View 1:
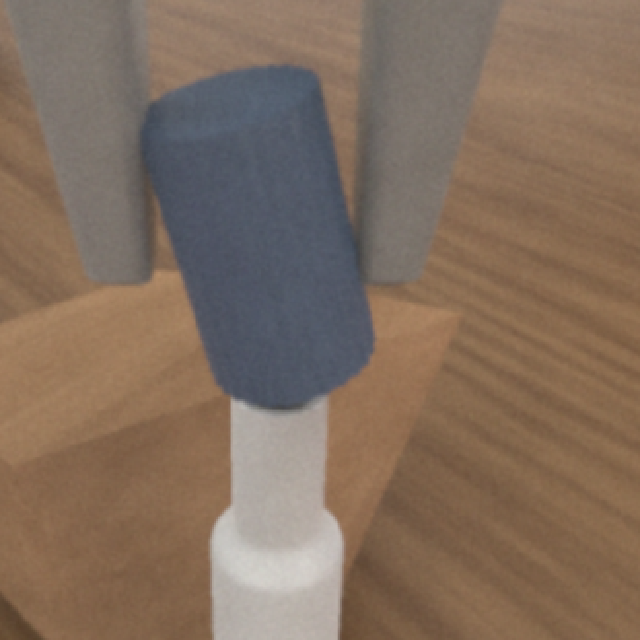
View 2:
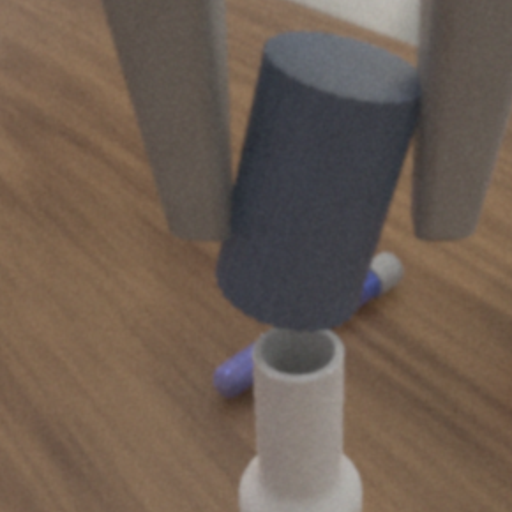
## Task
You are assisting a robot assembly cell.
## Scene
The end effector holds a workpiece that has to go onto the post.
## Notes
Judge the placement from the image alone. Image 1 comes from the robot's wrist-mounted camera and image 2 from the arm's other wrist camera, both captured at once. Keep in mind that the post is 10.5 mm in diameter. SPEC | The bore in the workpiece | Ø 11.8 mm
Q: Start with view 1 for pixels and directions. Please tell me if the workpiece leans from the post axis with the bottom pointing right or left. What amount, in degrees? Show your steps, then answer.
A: Bottom at (293, 352)
20 mm back along its center line: (246, 176)
If it were straight, that would be at (297, 171)
The difference has a component of 50.7 px left
At about 10.83 px/mm, that's 50.7 / 10.83 = 4.7 mm
Its rear end leans asin(4.7 / 20) = 14° that way, so its bottom points right
=> right, 14°

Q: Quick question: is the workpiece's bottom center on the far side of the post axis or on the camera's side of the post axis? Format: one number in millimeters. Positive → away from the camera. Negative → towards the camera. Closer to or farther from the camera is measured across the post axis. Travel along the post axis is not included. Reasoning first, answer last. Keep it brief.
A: View 1: bottom at (293, 352), post at (279, 385)
View 2: bottom at (287, 283), post at (298, 349)
Let g be the gap along the axis, d the offset away from view 1's camera, and s the offset to the right in view 1
s ≈ 1.4 mm
In view 1 it looks 3.4 mm out along the axis: 0.8 g + 0.6 d = 3.4
In view 2 it looks 7.5 mm out along the axis: 0.77 g - 0.64 d + 0.05 s = 7.5
Solving: g = 6.8 mm, d = -3.4 mm
=> -3.4

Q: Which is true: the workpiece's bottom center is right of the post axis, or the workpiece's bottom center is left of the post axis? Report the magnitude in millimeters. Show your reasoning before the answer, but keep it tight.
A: Bottom at (293, 352), post at (279, 385)
Gap along the axis ≈ 6.8 mm
Pushed straight on, it lands at (291, 406)
Its miss has a component of 12.7 px right
Scale that way ≈ 9.4 px/mm
Offset = 12.7 / 9.4 = 1.4 mm
=> right, 1.4 mm
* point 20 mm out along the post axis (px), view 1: (282, 220)
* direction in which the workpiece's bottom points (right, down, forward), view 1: [0.23, 0.88, 0.42]
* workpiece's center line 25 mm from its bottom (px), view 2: (340, 88)
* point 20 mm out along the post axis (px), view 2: (295, 199)
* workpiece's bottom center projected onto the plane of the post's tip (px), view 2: (288, 330)
